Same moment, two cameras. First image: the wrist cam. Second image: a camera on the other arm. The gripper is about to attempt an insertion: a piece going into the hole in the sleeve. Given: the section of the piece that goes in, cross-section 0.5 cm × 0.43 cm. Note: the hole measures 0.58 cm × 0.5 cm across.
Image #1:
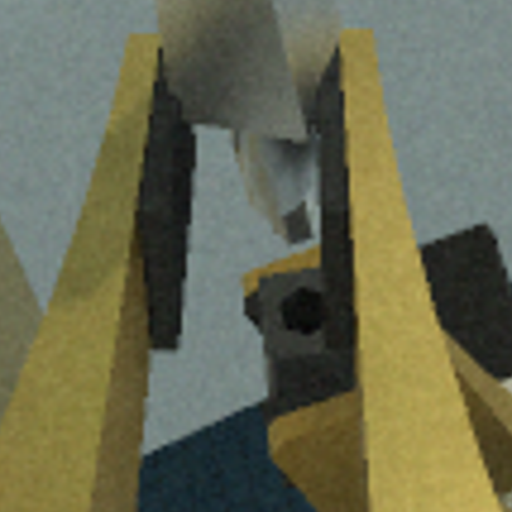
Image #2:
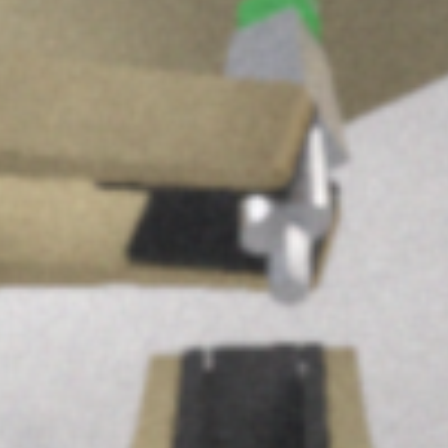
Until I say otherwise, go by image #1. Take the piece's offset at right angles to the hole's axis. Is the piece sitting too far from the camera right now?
Yes
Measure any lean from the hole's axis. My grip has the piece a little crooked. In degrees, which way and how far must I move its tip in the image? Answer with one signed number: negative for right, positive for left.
5.8°
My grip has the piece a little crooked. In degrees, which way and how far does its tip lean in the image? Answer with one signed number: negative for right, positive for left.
-5.8°
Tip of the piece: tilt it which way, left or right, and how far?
5.8° to the left
